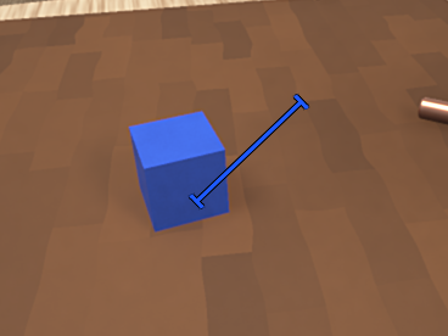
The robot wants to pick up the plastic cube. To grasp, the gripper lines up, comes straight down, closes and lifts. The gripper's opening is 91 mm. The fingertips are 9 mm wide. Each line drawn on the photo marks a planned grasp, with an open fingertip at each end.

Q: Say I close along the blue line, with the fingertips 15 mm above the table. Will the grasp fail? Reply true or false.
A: true
